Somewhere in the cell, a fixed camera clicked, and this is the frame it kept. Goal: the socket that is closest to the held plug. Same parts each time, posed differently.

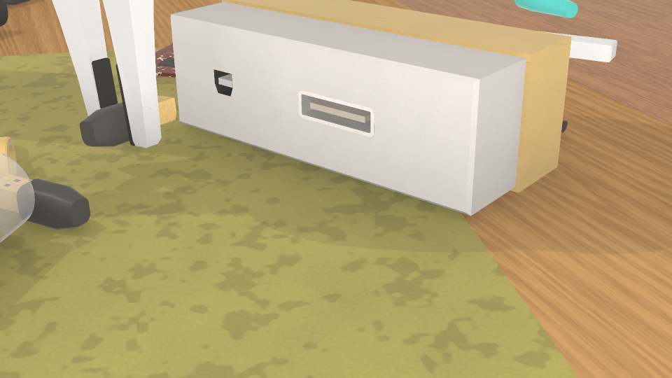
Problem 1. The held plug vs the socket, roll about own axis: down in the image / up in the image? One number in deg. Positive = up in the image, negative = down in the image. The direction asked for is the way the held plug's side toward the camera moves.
6.2
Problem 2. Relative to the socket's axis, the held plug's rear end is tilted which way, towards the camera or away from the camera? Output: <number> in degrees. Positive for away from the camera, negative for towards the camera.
0.0
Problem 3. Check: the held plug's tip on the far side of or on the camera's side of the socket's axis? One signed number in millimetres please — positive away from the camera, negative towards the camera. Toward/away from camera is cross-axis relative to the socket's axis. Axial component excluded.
4

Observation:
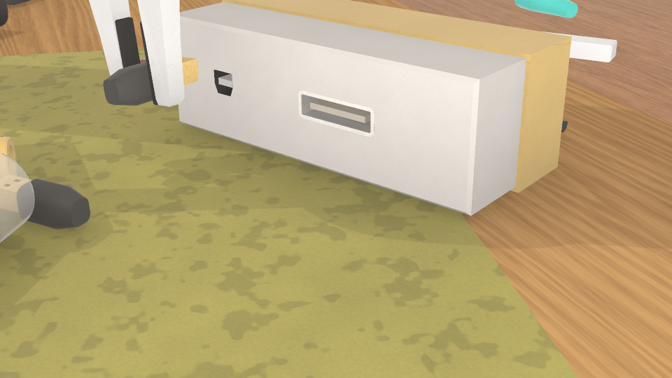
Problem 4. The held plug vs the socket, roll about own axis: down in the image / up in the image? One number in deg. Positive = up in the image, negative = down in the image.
5.9
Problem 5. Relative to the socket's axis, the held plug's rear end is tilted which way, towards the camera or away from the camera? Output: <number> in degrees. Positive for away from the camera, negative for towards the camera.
0.1
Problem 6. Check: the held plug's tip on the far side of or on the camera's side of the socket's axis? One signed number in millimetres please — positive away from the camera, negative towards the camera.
-2

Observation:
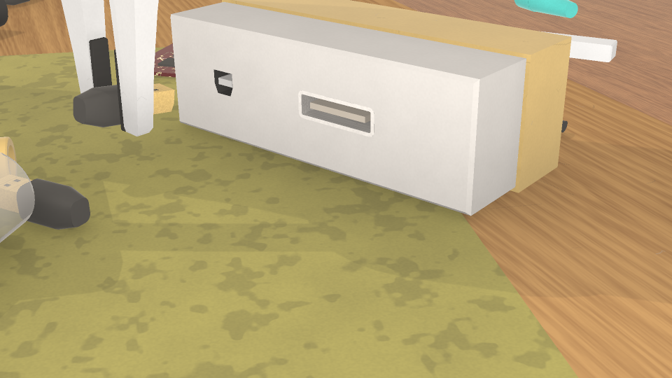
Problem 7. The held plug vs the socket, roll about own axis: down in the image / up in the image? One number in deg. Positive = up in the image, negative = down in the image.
-2.7
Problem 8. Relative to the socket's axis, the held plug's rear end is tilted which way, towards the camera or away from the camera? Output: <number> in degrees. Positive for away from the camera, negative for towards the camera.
1.3
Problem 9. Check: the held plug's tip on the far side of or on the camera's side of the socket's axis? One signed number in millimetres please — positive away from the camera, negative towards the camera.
1

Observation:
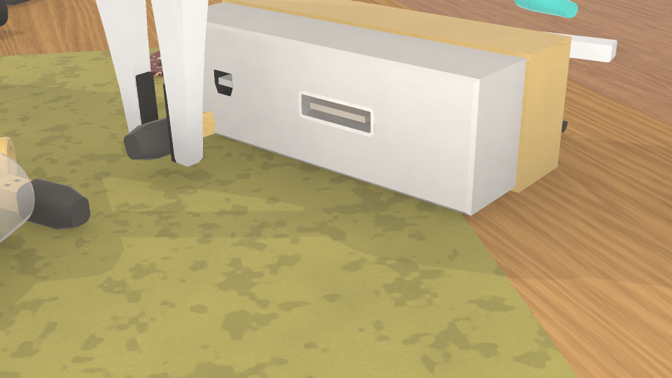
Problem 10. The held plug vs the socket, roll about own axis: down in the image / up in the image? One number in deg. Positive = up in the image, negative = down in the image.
17.5
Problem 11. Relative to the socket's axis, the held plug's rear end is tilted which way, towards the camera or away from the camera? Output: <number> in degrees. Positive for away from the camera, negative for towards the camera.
-3.1
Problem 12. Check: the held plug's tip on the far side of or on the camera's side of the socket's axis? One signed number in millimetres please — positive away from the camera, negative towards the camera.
0

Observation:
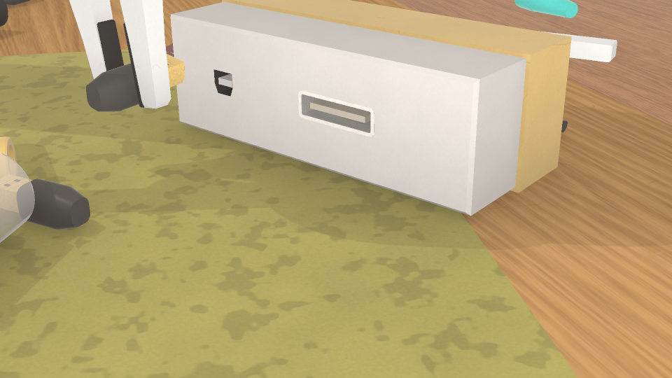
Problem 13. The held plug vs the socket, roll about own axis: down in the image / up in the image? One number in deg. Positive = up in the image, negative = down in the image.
-8.3
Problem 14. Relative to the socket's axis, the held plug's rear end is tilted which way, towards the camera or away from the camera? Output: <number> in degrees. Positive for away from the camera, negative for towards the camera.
3.3
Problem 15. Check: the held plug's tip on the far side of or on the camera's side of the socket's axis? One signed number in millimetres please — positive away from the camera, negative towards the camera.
-3

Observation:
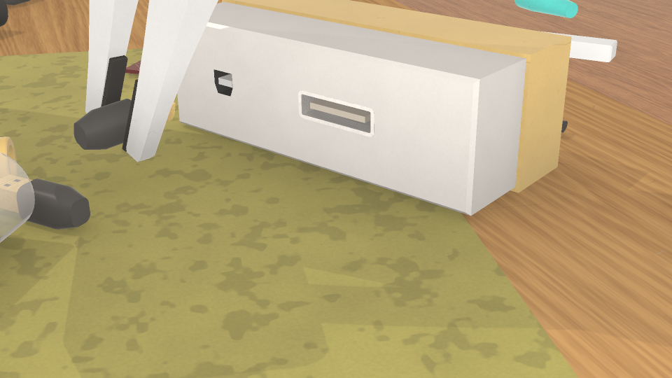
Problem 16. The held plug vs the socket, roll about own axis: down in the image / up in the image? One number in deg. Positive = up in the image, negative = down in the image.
-19.8
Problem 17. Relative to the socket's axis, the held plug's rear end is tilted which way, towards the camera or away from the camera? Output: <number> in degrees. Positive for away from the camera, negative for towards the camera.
7.2
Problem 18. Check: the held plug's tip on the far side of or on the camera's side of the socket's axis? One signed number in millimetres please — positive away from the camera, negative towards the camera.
1

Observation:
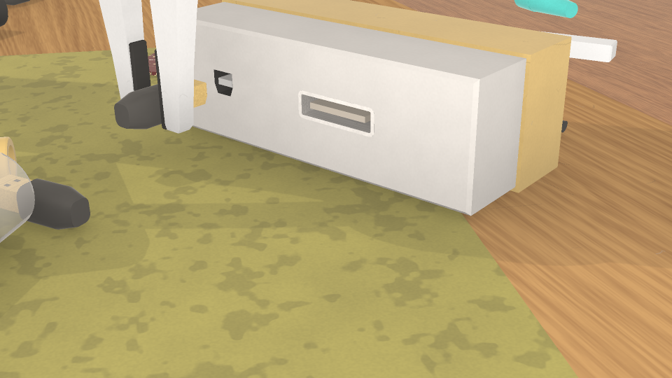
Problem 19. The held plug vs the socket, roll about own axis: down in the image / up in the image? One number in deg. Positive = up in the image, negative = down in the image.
0.0
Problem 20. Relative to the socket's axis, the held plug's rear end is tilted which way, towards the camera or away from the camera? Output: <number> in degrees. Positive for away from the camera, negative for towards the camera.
0.0
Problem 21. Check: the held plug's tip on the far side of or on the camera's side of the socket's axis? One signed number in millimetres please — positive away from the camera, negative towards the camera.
0

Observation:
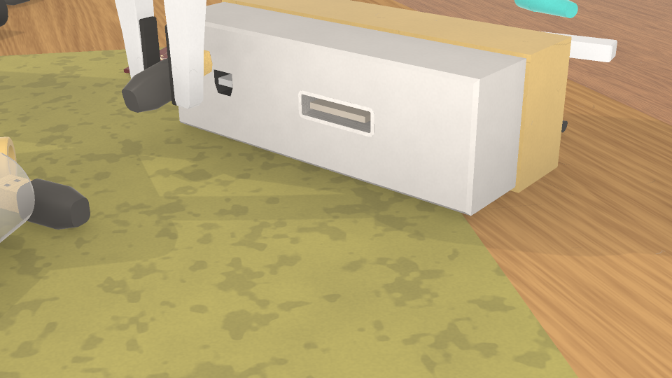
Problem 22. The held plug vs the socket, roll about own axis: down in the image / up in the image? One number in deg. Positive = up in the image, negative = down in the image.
0.0
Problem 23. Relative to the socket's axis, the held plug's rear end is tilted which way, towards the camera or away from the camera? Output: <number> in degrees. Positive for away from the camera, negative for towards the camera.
4.7
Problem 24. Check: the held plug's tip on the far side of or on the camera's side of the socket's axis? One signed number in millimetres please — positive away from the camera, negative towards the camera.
-2
